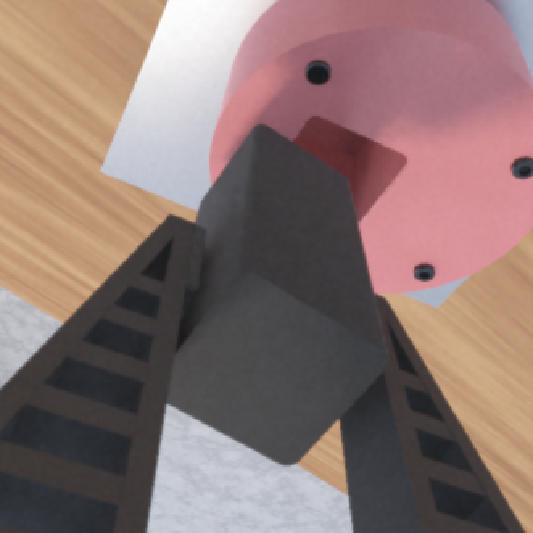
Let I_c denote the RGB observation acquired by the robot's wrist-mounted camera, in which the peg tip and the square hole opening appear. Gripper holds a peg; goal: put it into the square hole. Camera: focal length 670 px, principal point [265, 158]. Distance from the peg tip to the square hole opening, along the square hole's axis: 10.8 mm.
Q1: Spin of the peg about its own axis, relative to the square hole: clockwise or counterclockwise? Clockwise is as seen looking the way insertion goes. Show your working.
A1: Across its tip, its midline runs from [226, 164] to [319, 223]
Matched to the square hole, that would run from [222, 171] to [323, 216]
So it's rolled about 8° clockwise
=> clockwise
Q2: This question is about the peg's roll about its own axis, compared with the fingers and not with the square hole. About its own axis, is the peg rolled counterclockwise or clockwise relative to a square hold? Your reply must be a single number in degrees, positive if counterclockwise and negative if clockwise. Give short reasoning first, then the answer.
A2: Across its tip, its midline runs from [226, 164] to [319, 223]
Square in the fingers, that would run from [222, 171] to [324, 216]
So it's rolled about 9° clockwise
=> -9
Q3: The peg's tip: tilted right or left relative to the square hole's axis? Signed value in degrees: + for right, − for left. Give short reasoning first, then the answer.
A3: Tip at [273, 194]
50 mm back along its center line: [270, 316]
If it were straight, that would be at [249, 373]
The difference has a component of 18.3 px right
At about 5.65 px/mm, that's 18.3 / 5.65 = 3.2 mm
Its back end leans asin(3.2 / 50) = 4° that way, so its tip points left
=> -4
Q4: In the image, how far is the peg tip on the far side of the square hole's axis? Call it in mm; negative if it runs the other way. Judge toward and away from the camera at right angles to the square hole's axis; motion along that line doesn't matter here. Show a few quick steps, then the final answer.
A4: Tip at [273, 194], square hole at [335, 175]
Gap along the axis ≈ 10.8 mm
Pushed straight in, it lands at [277, 166]
Its miss has a component of 4.1 px to the near side
Scale that way ≈ 3.06 px/mm
Offset = 4.1 / 3.06 = 1.3 mm
=> -1.3
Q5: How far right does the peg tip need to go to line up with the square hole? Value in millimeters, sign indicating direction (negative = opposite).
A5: 14.6
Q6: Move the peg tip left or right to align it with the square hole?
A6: right
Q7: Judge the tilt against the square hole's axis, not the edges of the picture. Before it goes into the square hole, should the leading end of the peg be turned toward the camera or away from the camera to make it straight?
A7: toward
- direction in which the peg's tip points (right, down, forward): [0.02, -0.37, 0.93]
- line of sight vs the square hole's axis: 39°
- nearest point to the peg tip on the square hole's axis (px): [334, 203]
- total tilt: 17°
